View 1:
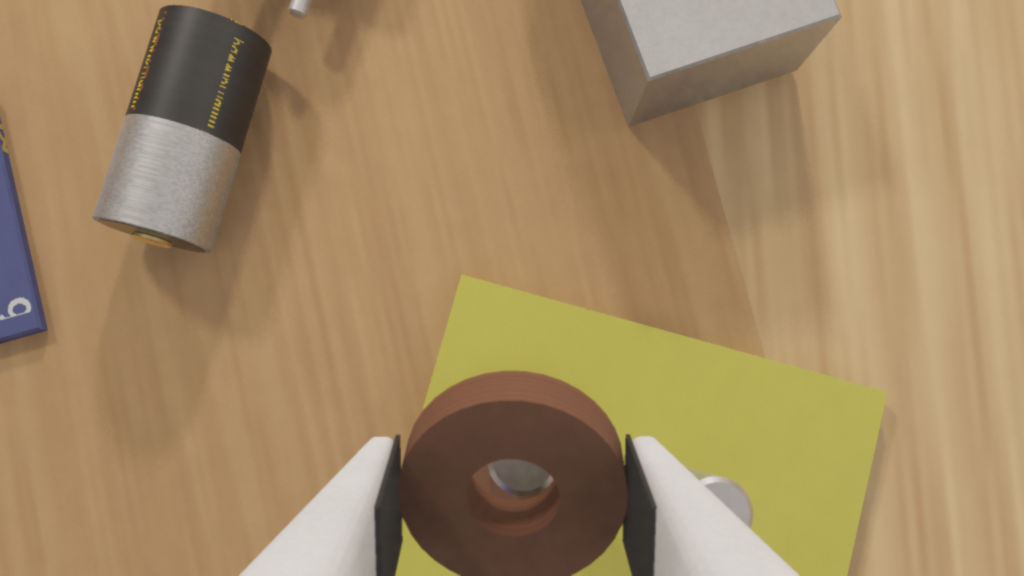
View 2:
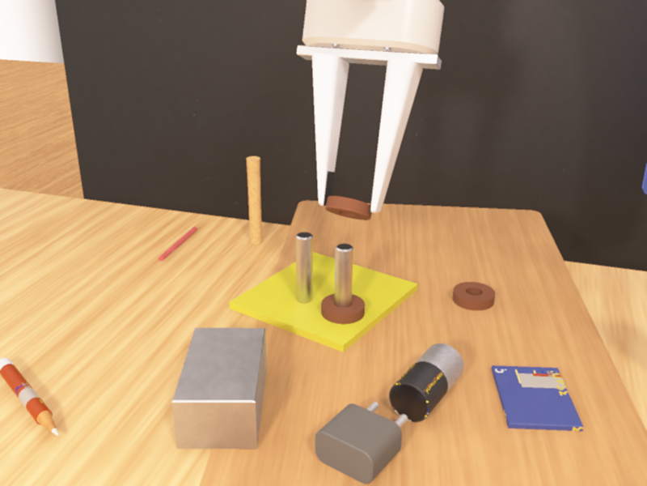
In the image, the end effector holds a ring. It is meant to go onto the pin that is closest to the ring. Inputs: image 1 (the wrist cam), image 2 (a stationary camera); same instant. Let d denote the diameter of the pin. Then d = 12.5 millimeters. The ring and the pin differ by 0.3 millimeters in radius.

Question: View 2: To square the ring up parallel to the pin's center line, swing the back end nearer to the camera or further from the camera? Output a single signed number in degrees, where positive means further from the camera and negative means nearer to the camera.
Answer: -31
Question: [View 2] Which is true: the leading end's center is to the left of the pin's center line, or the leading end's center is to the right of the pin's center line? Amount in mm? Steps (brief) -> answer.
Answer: Leading end at [347, 214], pin at [344, 246]
Gap along the axis ≈ 24.7 mm
Pushed straight on, it lands at [346, 247]
Its miss has a component of 2.5 px to the right
Scale that way ≈ 1.45 px/mm
Offset = 2.5 / 1.45 = 1.7 mm
So: 1.7 mm right
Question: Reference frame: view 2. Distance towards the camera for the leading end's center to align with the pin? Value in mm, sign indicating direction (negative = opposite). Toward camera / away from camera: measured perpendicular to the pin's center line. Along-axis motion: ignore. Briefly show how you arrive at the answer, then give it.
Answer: Leading end at [347, 214], pin at [344, 246]
Gap along the axis ≈ 24.7 mm
Pushed straight on, it lands at [346, 247]
Its miss has a component of 0.5 px nearer to the camera
Scale that way ≈ 0.61 px/mm
Offset = 0.5 / 0.61 = 0.8 mm
So: -0.8
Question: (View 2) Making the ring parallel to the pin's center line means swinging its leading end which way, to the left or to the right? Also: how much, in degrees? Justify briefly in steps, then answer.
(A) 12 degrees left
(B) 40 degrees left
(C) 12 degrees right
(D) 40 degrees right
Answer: Leading end at [347, 214]
10 mm back along its center line: [351, 199]
If it were straight, that would be at [348, 200]
The difference has a component of 3.0 px to the right
At about 1.48 px/mm, that's 3.0 / 1.48 = 2.0 mm
Its back end leans asin(2.0 / 10) = 12° that way, so its leading end points to the left
So: C
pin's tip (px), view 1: [523, 459]
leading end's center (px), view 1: [514, 463]
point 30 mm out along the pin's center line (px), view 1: [528, 467]
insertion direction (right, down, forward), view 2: [-0.01, 0.91, 0.42]
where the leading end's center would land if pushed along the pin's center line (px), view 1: [512, 457]
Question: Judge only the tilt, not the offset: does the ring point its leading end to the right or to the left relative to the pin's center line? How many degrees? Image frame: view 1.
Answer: 3 degrees right
